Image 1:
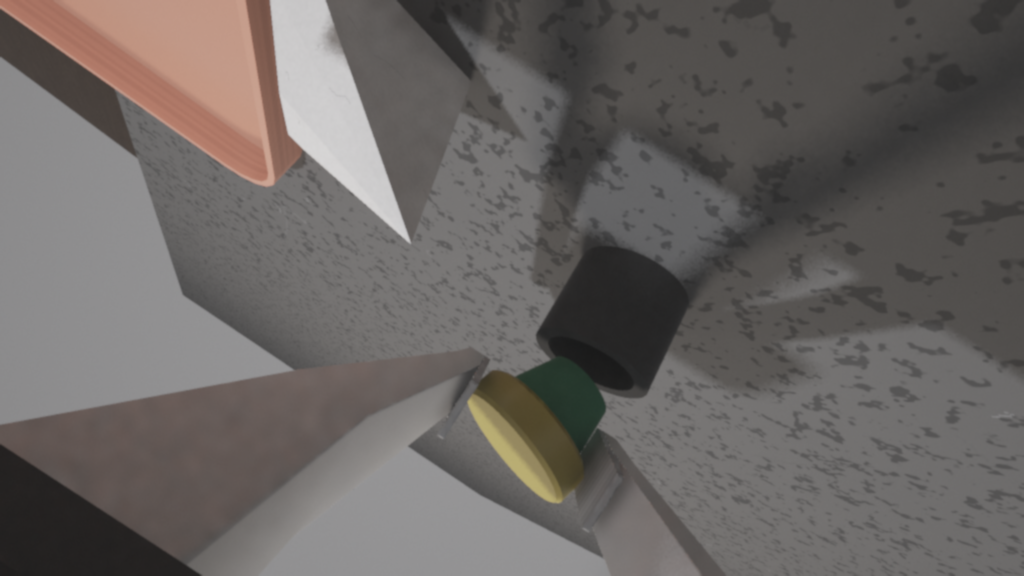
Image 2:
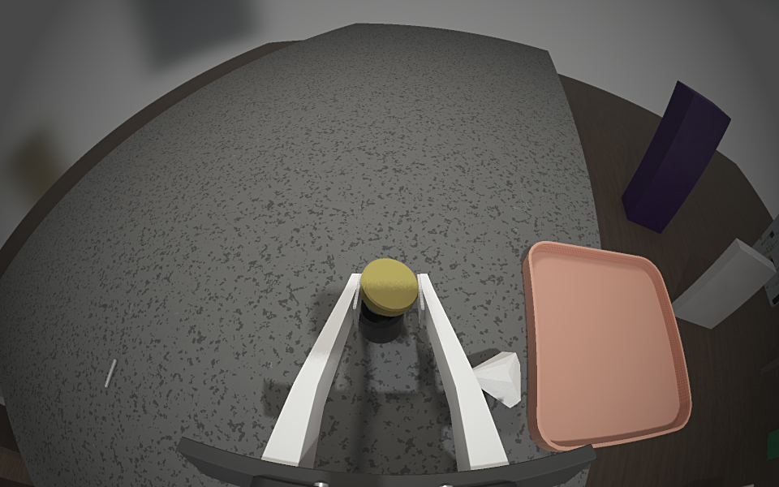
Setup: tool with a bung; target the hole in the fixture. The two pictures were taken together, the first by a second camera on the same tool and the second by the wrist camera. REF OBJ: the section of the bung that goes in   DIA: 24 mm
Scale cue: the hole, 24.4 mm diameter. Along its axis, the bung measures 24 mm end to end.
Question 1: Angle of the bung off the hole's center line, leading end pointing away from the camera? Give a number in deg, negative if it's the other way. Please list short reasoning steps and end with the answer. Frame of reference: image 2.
Leading end at (379, 300)
20 mm back along its center line: (389, 285)
If it were straight, that would be at (377, 283)
The difference has a component of 1.7 px towards the camera
At about 1.52 px/mm, that's 1.7 / 1.52 = 1.1 mm
Its tail end leans asin(1.1 / 20) = 3° that way, so its leading end points away from the camera
So: +3
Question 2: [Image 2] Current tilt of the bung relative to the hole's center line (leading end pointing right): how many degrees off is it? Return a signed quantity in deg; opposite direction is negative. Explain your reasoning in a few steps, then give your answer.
Leading end at (379, 300)
20 mm back along its center line: (389, 285)
If it were straight, that would be at (377, 283)
The difference has a component of 11.7 px right
At about 1.79 px/mm, that's 11.7 / 1.79 = 6.5 mm
Its tail end leans asin(6.5 / 20) = 19° that way, so its leading end points left
So: -19
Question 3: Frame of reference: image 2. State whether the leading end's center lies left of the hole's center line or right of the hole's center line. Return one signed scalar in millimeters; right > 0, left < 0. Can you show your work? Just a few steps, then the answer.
Leading end at (379, 300), hole at (379, 305)
Gap along the axis ≈ 6.5 mm
Pushed straight in, it lands at (379, 305)
Its miss has a component of 0.3 px left
Scale that way ≈ 1.58 px/mm
Offset = 0.3 / 1.58 = 0.2 mm
So: -0.2
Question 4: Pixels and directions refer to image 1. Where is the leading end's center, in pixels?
(579, 385)
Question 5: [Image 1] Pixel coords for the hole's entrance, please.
(589, 364)
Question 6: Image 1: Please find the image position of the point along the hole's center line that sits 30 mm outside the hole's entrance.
(533, 470)
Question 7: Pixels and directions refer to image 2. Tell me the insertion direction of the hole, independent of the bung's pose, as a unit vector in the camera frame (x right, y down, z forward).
[0.00, 0.65, 0.76]
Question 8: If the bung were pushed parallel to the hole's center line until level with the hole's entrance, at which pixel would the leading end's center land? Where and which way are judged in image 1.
(590, 364)
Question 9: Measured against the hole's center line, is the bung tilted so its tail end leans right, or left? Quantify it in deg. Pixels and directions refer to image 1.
19° left
